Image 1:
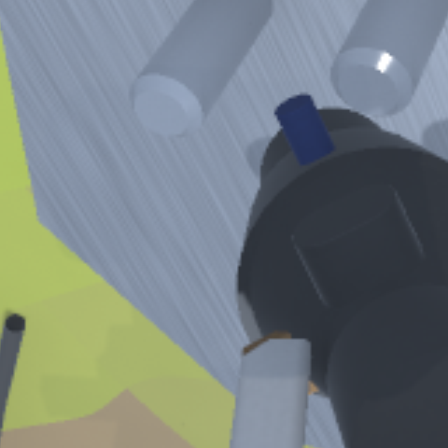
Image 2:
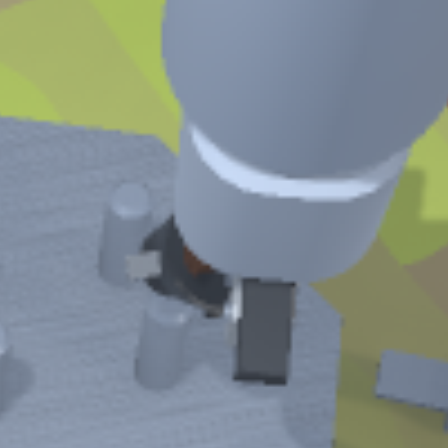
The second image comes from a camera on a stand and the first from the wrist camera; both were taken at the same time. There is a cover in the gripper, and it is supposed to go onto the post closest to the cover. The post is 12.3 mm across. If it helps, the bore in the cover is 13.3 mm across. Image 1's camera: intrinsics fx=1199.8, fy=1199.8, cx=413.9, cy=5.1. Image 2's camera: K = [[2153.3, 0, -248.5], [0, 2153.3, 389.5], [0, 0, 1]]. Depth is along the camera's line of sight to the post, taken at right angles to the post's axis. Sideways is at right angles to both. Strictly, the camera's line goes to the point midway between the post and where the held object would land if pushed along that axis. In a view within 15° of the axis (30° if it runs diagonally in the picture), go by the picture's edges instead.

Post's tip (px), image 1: (367, 90)
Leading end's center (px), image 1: (328, 171)
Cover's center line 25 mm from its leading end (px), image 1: (366, 256)
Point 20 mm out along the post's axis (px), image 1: (321, 186)
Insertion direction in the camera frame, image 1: [0.27, -0.56, 0.78]
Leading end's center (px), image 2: (171, 261)
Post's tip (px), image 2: (170, 301)
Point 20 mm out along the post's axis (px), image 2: (180, 253)
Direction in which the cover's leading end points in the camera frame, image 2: [-0.23, 0.03, 0.97]
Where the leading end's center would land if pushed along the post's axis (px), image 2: (164, 299)
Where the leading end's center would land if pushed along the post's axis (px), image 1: (363, 97)

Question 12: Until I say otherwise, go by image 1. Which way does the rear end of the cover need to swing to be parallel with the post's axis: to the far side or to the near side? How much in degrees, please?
31° to the far side

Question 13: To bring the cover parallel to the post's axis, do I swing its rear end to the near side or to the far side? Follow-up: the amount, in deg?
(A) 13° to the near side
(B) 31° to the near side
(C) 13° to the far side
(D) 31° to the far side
D

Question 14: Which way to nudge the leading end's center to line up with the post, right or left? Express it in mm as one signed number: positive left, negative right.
0.0

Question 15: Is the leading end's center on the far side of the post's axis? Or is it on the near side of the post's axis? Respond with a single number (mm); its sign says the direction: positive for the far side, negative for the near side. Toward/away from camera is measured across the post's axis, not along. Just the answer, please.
+1.7

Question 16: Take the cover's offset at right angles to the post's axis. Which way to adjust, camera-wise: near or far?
Near.

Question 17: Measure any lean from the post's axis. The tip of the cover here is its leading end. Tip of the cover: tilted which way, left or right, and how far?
19° to the left

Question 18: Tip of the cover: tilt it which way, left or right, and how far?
19° to the right

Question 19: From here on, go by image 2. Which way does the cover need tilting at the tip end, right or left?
Right

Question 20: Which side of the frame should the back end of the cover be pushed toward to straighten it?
Left

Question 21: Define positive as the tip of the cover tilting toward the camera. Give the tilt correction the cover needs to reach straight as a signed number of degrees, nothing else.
28

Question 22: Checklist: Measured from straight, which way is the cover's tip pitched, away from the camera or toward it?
The tip is pitched 28° away from the camera.
